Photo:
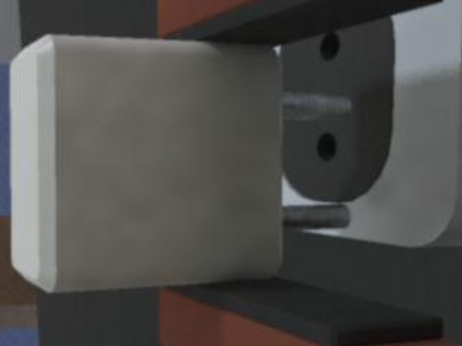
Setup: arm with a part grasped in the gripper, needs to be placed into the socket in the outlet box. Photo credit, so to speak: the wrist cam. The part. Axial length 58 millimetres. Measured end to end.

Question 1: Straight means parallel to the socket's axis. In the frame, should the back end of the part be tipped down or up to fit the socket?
up
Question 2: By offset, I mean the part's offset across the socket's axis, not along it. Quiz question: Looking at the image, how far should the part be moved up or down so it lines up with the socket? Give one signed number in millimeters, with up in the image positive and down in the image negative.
+11.6 mm
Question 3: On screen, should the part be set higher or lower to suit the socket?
higher
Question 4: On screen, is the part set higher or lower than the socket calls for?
lower
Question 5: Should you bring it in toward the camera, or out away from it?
Out away from it
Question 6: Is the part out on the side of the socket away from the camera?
No
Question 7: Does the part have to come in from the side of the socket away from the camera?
No
